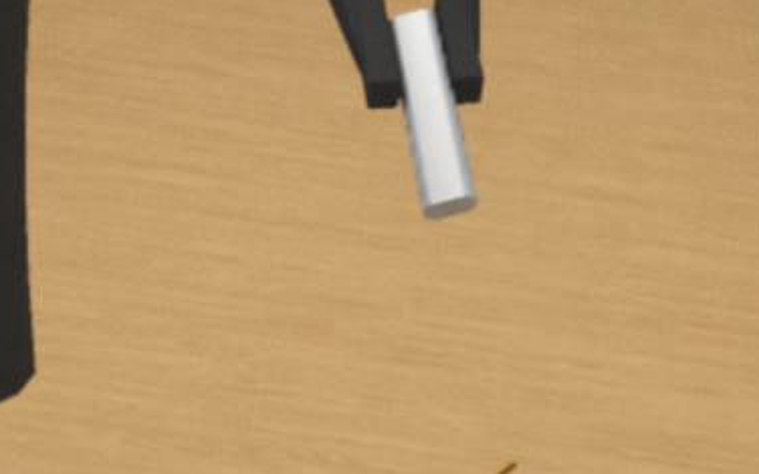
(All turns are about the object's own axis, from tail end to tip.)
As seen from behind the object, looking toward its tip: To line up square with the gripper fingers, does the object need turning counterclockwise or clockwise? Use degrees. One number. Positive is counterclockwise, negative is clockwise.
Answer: 18
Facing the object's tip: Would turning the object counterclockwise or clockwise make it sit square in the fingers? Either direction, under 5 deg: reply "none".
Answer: Clockwise
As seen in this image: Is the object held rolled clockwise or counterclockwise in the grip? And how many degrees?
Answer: Counterclockwise, 18 deg
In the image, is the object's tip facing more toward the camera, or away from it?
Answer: Toward
